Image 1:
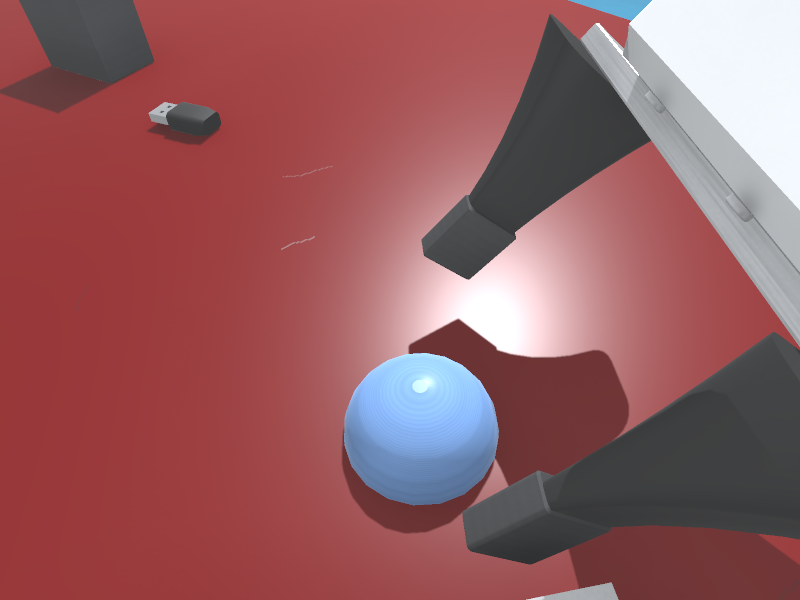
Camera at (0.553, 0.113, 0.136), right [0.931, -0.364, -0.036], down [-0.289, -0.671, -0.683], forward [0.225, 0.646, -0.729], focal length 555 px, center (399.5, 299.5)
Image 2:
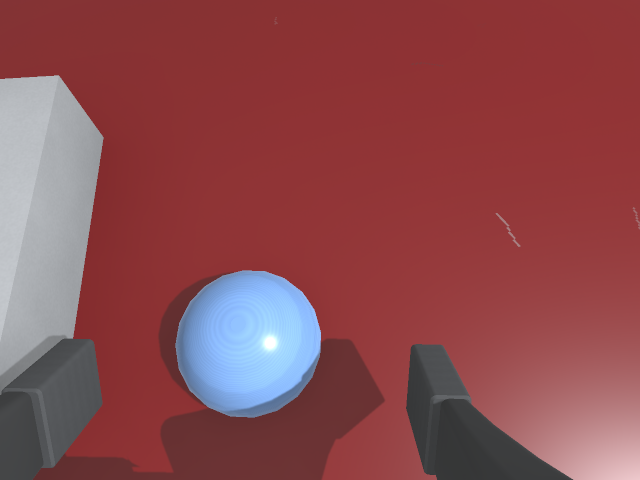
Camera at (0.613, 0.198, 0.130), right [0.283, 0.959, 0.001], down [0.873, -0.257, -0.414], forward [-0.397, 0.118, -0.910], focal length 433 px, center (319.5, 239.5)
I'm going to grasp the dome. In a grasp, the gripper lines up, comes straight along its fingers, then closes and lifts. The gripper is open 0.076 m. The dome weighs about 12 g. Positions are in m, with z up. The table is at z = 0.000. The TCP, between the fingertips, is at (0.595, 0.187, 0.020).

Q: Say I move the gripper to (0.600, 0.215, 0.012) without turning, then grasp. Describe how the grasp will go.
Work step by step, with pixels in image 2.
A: Open fingertips: (223, 360) and (509, 365)
Their height above the table: 0.012 m
Way in: a finger hits the dome at (216, 375).
Answer: A finger hits the dome on the way in.

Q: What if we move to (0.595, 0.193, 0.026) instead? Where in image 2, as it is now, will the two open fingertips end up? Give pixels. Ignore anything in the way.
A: (113, 360) and (438, 366)
